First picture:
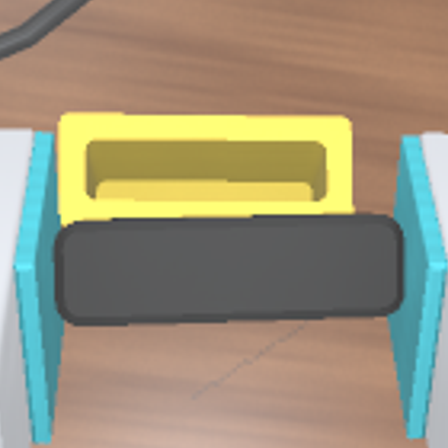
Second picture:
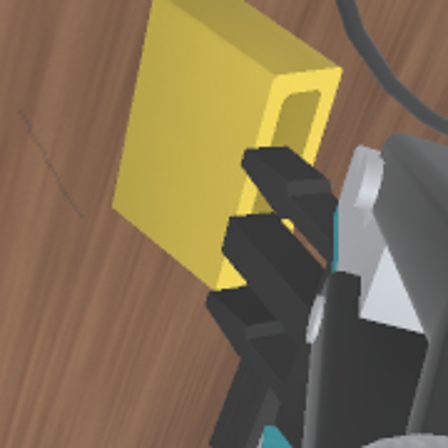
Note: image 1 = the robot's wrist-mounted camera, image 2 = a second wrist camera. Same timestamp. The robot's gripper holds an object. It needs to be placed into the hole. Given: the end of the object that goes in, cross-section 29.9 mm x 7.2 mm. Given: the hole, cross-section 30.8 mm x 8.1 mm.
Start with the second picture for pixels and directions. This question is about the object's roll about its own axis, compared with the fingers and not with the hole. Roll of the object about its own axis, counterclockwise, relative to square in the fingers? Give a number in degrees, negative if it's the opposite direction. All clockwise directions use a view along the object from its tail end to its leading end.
1
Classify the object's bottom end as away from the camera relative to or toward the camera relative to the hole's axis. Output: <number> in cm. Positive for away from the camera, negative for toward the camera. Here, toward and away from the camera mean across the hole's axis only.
-0.9
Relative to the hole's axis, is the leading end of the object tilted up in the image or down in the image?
Up
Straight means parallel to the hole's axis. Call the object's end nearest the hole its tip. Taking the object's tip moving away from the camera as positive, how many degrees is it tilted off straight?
10°
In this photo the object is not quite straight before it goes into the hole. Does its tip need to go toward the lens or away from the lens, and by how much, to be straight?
Toward the lens, 10°
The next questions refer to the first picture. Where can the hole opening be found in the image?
(207, 170)
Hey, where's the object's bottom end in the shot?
(218, 255)
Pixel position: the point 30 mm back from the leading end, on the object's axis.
(229, 266)
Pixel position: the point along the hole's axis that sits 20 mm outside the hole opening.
(209, 126)
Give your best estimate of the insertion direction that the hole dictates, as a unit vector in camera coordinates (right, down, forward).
[-0.11, 0.17, 0.98]
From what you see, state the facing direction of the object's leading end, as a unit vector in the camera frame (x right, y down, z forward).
[-0.13, -0.06, 0.99]
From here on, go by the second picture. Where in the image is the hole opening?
(277, 184)
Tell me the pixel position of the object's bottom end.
(245, 229)
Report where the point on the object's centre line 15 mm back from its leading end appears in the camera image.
(301, 294)
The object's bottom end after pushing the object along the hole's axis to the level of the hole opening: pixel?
(215, 205)
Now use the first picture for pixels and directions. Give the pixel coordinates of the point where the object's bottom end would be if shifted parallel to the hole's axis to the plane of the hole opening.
(217, 264)
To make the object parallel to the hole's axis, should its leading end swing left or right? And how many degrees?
Right, 1 deg
